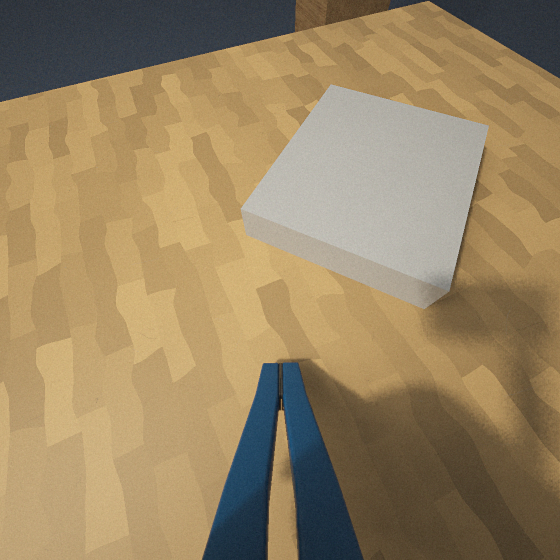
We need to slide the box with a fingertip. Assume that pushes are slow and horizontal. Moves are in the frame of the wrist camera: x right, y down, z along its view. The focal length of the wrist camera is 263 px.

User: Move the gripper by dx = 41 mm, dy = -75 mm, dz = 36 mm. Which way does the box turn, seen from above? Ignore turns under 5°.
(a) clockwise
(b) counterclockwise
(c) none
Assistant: c

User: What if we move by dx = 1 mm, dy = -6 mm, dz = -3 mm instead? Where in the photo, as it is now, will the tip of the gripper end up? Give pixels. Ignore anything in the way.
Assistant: (282, 360)
